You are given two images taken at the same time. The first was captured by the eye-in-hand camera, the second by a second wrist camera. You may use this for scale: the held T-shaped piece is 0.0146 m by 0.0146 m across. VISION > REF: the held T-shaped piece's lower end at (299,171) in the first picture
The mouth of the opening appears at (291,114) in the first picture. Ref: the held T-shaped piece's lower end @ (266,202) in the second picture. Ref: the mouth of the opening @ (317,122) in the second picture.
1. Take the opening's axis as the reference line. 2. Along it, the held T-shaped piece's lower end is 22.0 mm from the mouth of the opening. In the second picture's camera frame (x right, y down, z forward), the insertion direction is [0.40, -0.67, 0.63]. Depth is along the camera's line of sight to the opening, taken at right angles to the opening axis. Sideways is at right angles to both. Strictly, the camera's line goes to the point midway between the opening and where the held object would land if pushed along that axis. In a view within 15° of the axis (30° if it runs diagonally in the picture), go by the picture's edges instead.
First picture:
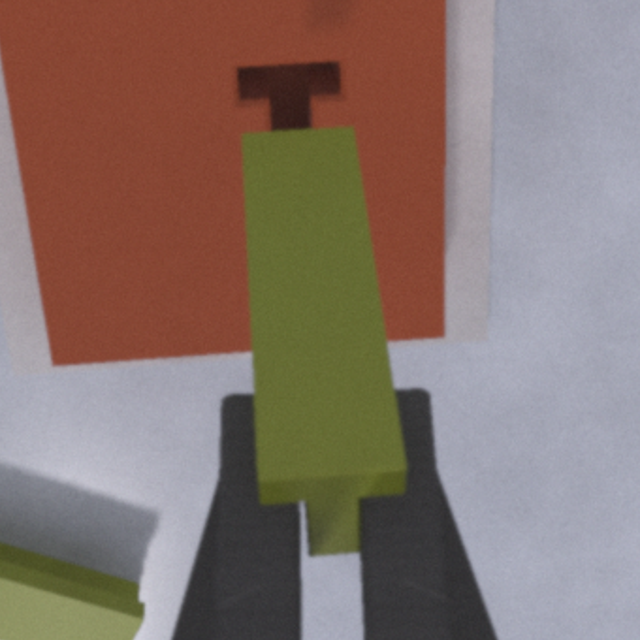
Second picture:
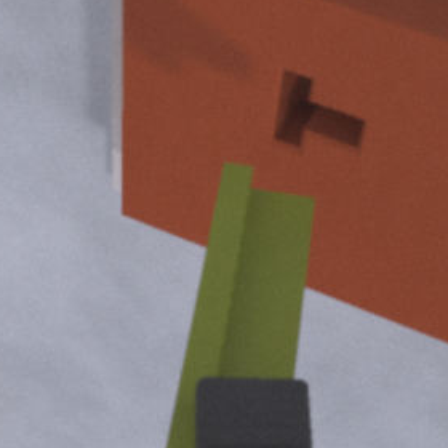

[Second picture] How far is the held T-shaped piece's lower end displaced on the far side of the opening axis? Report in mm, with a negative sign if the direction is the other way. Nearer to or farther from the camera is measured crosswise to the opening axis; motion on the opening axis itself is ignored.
-0.1
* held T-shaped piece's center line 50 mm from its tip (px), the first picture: (329,476)
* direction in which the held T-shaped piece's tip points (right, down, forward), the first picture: [-0.09, -0.69, 0.72]
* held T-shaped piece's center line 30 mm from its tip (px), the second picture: (242,353)
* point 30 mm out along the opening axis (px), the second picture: (246,235)
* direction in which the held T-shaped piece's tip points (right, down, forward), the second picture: [0.12, -0.75, 0.66]
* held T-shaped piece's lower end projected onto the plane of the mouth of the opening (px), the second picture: (317,121)
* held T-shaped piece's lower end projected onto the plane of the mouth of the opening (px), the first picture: (291,114)
